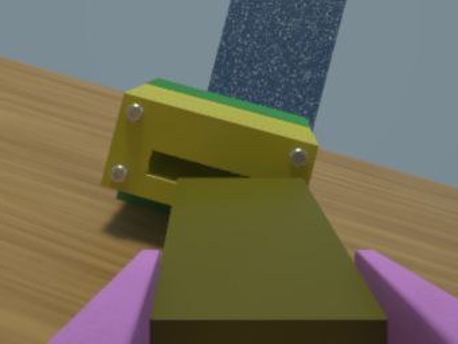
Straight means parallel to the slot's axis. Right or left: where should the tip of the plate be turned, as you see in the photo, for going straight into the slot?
right

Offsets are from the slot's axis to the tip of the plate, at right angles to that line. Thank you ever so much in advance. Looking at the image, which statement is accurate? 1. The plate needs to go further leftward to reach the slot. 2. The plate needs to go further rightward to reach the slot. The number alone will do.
1

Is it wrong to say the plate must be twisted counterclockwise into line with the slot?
Yes
